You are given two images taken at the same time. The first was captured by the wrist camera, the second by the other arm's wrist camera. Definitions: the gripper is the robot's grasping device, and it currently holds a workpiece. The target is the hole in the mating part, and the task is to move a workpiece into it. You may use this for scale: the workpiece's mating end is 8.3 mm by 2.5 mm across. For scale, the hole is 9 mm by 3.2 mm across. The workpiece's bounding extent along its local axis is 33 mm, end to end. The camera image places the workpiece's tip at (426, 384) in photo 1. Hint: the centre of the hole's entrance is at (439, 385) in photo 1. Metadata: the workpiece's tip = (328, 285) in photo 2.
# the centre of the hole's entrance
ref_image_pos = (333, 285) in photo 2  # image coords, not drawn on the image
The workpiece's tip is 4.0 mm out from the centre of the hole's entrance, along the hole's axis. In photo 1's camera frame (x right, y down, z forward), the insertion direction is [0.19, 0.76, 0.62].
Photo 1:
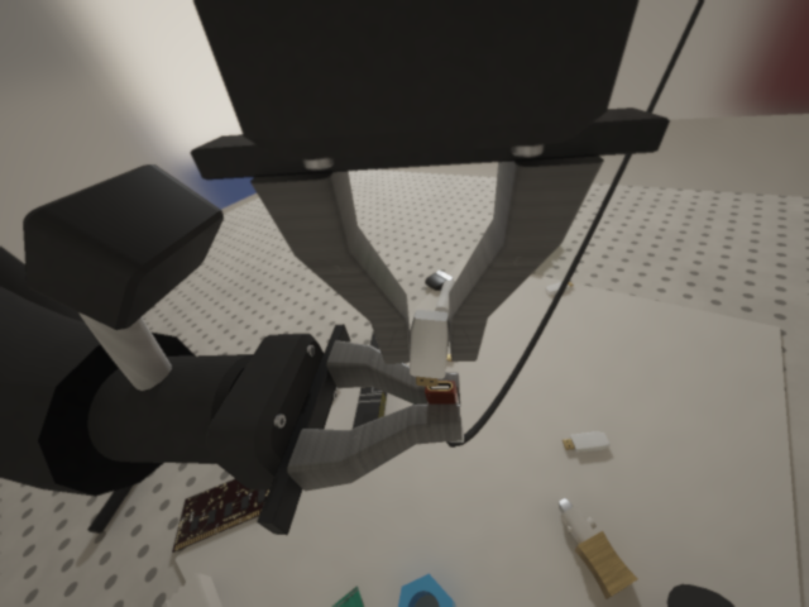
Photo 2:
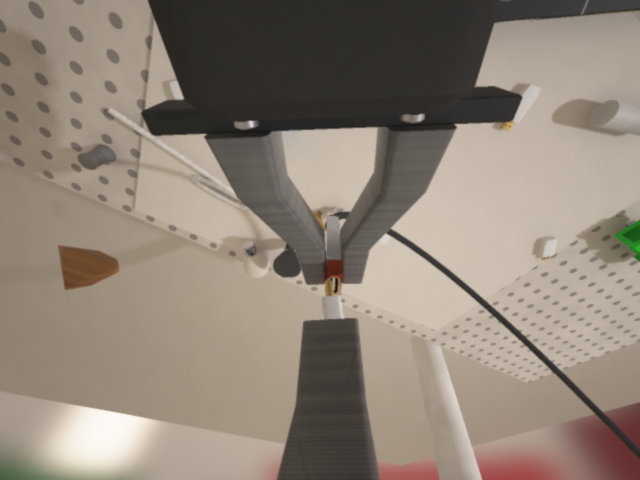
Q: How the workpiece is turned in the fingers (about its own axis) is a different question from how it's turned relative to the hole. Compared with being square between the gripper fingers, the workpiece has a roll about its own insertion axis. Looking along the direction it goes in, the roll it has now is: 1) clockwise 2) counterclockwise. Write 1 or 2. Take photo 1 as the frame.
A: 1

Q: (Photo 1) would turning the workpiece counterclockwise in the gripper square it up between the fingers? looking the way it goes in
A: yes

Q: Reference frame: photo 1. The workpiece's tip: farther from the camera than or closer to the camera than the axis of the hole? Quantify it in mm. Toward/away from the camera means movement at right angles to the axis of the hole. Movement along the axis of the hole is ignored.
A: 0.7 mm closer

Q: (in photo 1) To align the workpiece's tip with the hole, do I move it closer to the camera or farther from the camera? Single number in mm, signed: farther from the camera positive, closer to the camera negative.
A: 0.7

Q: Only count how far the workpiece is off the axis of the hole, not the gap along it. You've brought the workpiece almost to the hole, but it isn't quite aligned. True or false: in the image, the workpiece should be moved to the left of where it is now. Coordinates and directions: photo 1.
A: False

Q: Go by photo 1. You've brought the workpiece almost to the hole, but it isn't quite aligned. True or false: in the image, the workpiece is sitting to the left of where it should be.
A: True

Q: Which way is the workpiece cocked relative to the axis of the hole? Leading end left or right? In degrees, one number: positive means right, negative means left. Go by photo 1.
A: -12

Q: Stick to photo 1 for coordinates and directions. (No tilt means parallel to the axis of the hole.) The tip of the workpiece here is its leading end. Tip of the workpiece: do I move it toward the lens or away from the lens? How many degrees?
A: Away from the lens, 2°

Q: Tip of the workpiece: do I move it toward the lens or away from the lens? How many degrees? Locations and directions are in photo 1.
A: Away from the lens, 2°
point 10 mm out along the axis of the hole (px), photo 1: (436, 369)
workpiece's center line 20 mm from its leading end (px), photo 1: (429, 345)
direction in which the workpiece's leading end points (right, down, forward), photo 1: [-0.02, 0.82, 0.58]
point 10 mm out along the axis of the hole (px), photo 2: (334, 307)
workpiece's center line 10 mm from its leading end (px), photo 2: (331, 313)
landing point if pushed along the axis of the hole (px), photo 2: (328, 277)
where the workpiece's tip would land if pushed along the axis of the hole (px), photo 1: (428, 390)
